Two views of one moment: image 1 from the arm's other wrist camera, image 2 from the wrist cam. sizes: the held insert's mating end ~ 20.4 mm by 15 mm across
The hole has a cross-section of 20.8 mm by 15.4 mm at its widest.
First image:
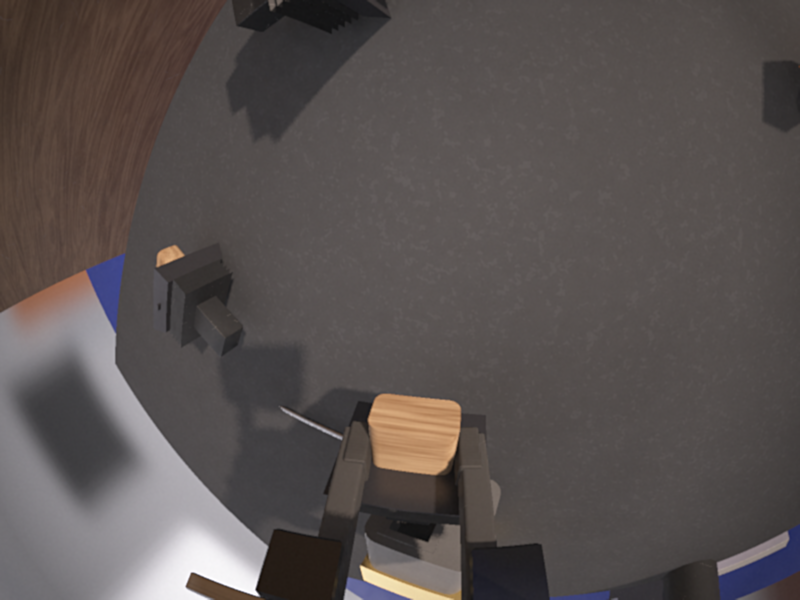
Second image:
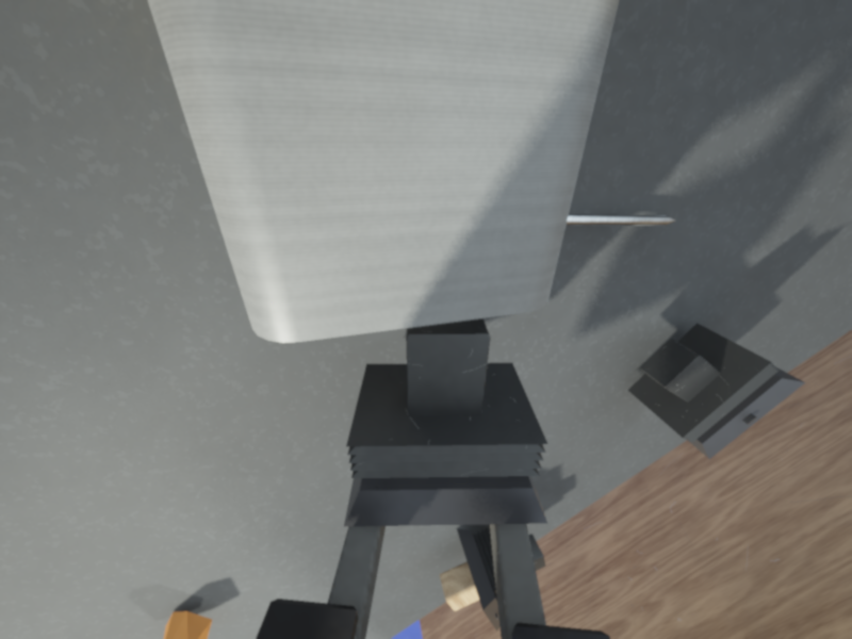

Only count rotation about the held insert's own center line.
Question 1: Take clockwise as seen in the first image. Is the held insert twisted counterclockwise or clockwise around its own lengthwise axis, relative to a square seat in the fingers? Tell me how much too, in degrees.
5 deg clockwise

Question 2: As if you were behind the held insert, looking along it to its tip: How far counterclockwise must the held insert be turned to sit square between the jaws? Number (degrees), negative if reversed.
5
